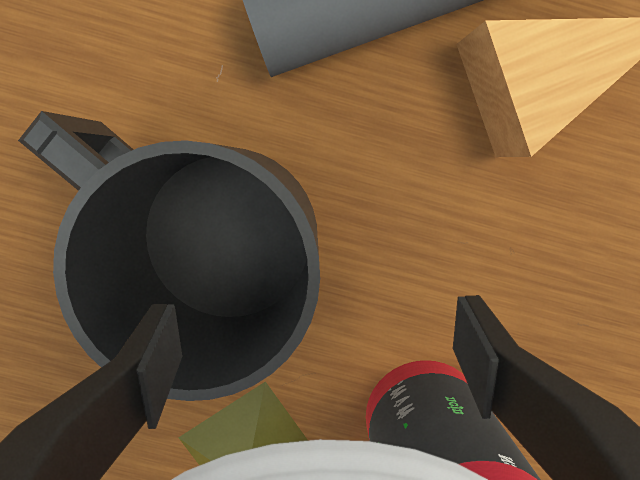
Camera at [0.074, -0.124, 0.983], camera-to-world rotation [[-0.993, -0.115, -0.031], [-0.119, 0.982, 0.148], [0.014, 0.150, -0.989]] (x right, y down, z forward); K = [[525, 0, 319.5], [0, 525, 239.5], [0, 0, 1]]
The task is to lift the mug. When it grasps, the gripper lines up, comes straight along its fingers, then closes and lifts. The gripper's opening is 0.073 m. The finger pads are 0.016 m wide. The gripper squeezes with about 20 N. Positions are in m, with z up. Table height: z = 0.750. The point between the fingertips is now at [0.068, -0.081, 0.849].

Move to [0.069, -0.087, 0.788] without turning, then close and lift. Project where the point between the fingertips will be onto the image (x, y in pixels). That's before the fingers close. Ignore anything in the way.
[315, 260]

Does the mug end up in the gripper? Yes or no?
Yes

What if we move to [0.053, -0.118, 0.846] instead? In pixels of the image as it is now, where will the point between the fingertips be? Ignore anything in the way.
[391, 192]

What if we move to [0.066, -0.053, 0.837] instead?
[312, 405]

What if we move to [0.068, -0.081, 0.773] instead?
[315, 268]
